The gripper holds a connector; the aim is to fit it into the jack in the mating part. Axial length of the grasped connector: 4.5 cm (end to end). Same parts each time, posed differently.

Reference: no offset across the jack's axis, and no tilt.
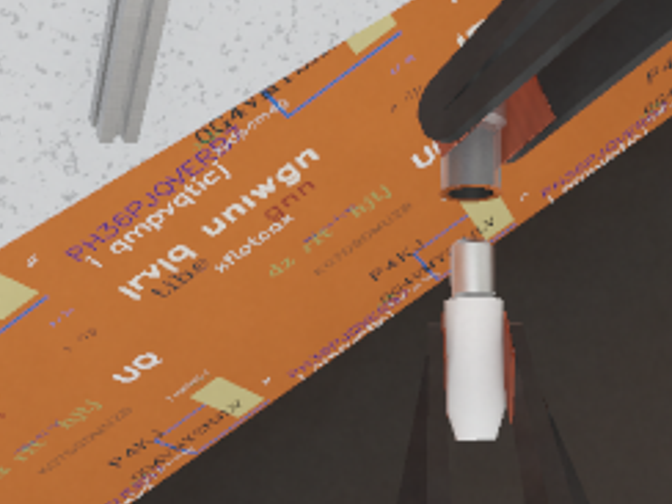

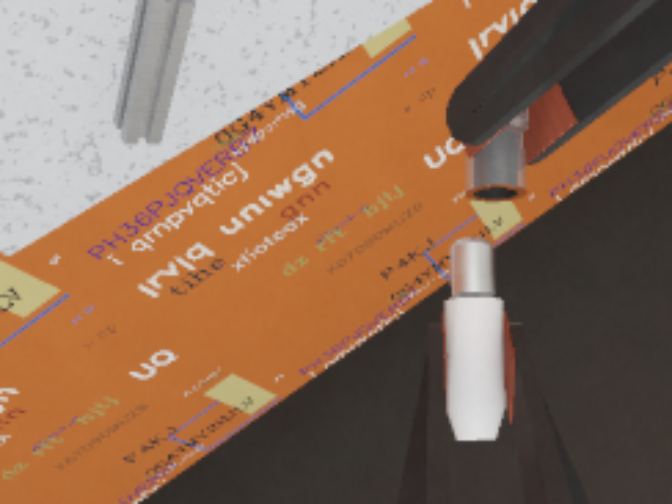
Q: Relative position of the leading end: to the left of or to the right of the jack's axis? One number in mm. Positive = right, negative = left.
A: -6

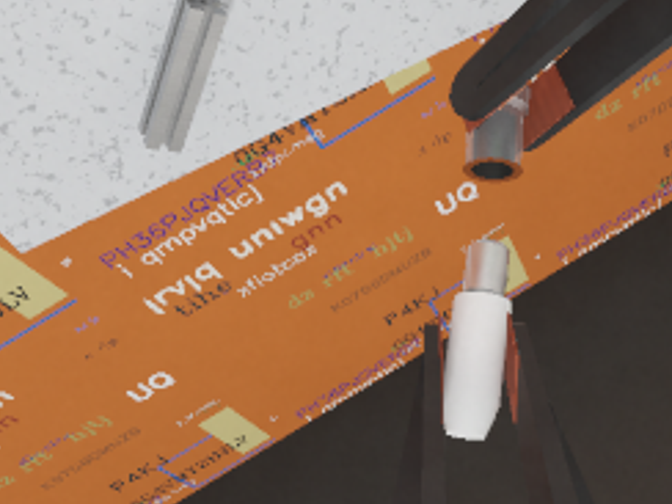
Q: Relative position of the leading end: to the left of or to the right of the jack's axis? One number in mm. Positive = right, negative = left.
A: 0

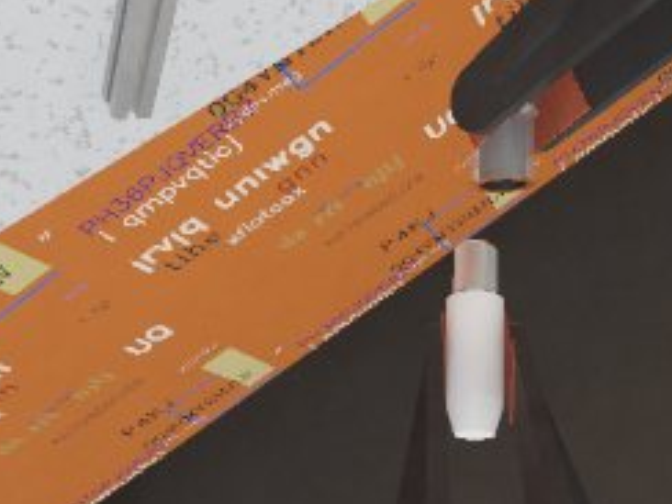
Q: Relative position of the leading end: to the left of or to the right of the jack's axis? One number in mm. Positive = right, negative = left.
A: -7

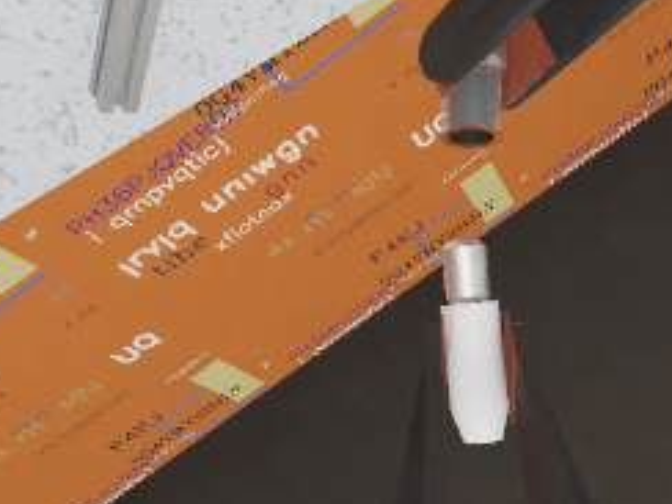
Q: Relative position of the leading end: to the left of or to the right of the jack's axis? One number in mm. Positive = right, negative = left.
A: -3

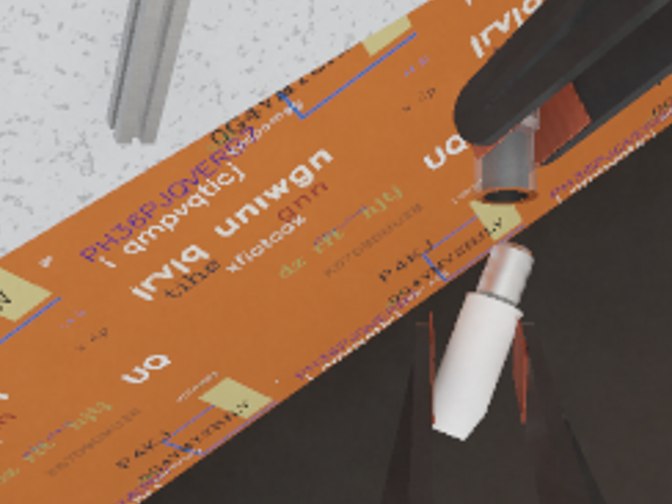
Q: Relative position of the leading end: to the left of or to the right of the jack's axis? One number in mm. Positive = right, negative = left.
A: 2

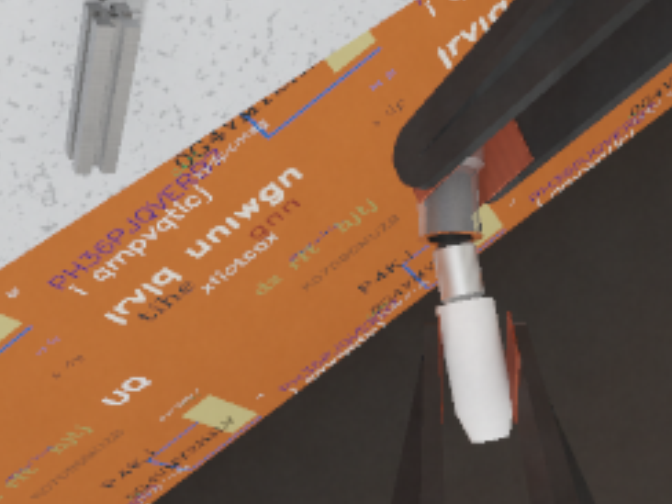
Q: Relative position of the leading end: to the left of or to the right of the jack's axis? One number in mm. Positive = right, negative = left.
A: 1

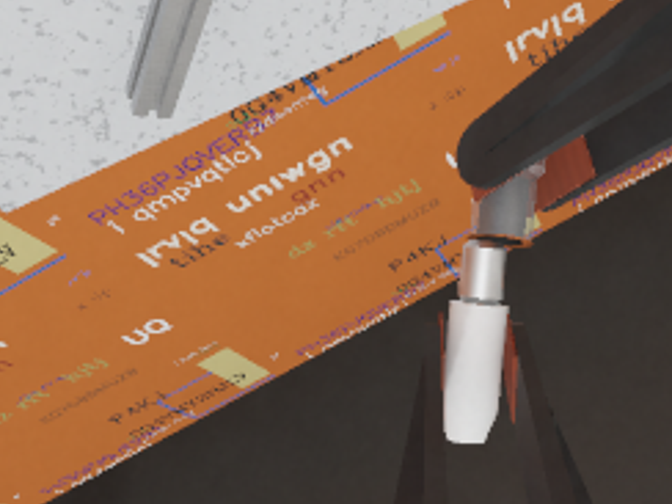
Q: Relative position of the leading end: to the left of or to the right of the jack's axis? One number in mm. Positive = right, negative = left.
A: -3
